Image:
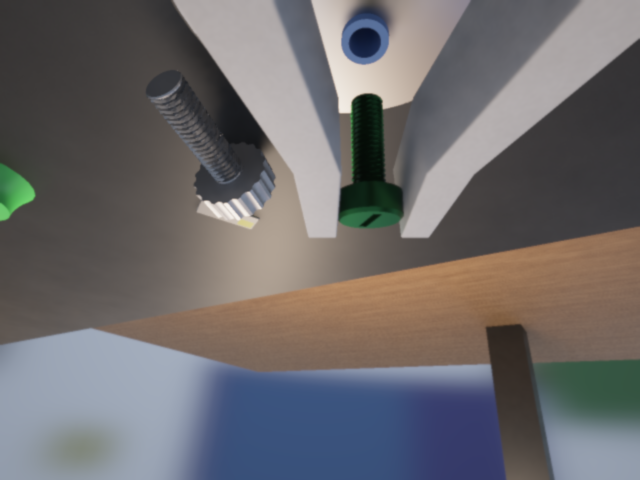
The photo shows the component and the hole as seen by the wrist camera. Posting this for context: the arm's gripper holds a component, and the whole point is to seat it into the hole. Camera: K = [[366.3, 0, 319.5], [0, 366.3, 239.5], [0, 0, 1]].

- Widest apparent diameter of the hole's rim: 33 px
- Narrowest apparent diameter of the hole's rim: 30 px
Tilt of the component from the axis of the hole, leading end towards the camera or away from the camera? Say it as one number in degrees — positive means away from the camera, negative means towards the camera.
-16
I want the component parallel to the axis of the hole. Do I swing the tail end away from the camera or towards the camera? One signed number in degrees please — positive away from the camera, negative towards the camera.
-16
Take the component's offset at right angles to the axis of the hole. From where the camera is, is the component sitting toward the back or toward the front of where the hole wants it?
back
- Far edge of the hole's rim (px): x=364, y=58
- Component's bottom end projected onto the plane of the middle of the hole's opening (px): x=367, y=48
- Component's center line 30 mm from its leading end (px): x=369, y=219
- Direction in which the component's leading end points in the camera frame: [0.01, -0.97, 0.23]
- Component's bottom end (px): x=366, y=101
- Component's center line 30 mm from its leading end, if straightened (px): x=363, y=203
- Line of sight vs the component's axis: 56°
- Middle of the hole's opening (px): x=364, y=43
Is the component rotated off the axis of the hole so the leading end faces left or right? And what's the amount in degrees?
Left, 3°
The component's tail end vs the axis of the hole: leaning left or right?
Right
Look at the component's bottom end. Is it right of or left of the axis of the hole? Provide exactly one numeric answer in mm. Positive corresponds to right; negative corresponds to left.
0.9
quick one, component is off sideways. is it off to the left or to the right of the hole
to the right
